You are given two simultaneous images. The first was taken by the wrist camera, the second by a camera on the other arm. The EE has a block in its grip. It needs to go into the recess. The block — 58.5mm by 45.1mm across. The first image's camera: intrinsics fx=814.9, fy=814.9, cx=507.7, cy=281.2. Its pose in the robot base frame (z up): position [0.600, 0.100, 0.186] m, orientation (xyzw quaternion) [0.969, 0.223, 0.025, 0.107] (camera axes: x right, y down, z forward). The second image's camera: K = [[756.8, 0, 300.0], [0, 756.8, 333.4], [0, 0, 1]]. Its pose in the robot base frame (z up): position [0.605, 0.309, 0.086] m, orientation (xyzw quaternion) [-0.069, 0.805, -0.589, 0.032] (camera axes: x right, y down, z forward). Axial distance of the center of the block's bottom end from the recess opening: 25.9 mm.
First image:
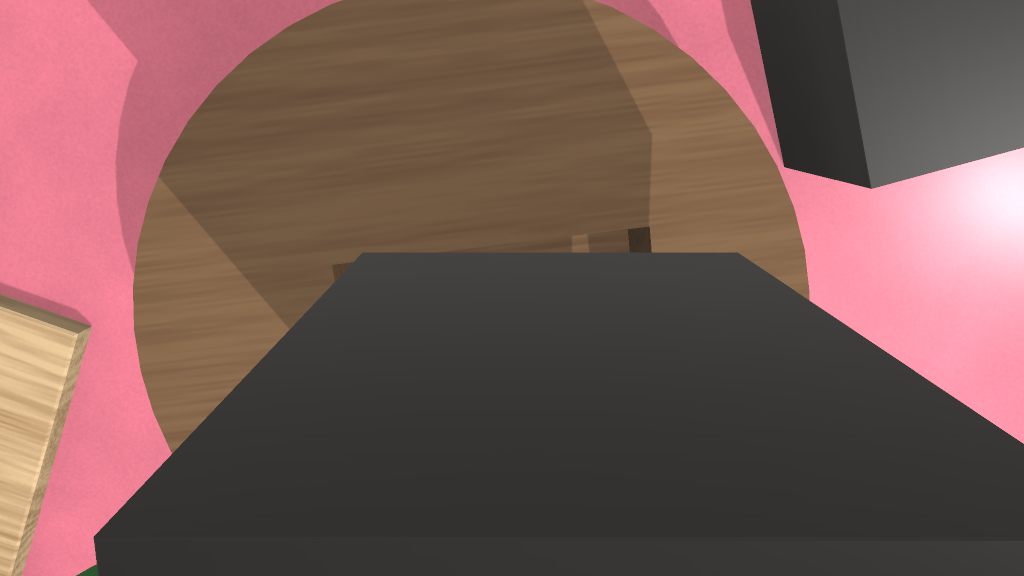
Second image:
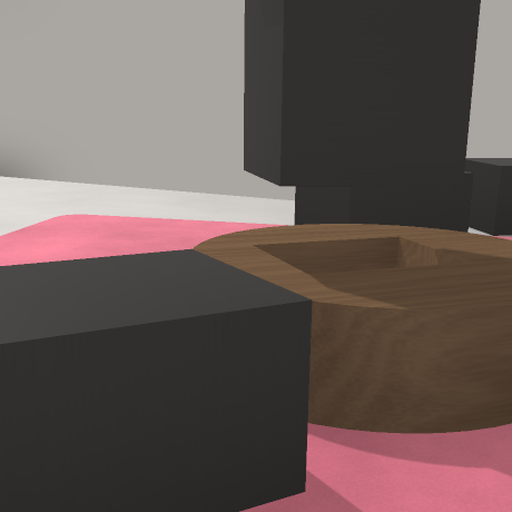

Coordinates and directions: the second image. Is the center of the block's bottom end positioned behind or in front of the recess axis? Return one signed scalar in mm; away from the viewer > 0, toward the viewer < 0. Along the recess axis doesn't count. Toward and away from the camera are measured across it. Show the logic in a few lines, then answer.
The second image: leading end at (348, 177), recess at (359, 253)
The first image: leading end at (548, 389), recess at (505, 363)
Let g be the gap along the axis, d the offset away from the second image's camera, and s the offset to the right in the second image
s ≈ -5.0 mm
In the second image it looks 24.1 mm out along the axis: 0.98 g + 0.2 d = 24.1
In the first image it looks 4.0 mm out along the axis: 0.32 g + 0.89 d - 0.34 s = 4.0
Solving: g = 26.0 mm, d = -6.8 mm
=> -6.8

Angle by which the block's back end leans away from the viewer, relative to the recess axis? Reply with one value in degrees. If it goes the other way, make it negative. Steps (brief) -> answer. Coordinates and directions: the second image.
If it were straight, the block would be seen about 84° from end-on
It's seen about 84° from end-on
Its back end leans 84 - 84 = 0°
=> 0

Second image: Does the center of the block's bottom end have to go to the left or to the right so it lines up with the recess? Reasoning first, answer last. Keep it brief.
Leading end at (348, 177), recess at (359, 253)
Gap along the axis ≈ 25.9 mm
Pushed straight in, it lands at (344, 256)
Its miss has a component of 15.0 px to the left
Scale that way ≈ 2.97 px/mm
Offset = 15.0 / 2.97 = 5.1 mm
=> Right

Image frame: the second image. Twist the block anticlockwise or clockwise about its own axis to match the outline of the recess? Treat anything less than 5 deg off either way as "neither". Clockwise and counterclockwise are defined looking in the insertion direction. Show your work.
Across its leading end, its midline runs from (260, 177) to (429, 177)
Matched to the recess, that would run from (263, 179) to (424, 176)
So it's rolled about 7° clockwise
=> Anticlockwise
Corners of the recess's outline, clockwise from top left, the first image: (331, 264), (649, 226), (669, 457), (371, 491)
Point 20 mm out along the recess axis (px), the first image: (504, 401)
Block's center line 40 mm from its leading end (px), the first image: (565, 511)
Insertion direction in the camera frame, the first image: [0.00, -0.22, 0.98]
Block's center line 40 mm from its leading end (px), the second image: (354, 45)
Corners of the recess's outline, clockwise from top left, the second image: (252, 244), (399, 236), (473, 261), (308, 274)
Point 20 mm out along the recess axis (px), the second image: (362, 194)
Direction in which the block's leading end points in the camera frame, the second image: [-0.03, 0.95, 0.30]
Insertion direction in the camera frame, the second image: [-0.03, 0.95, 0.30]
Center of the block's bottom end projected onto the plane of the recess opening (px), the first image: (542, 342)
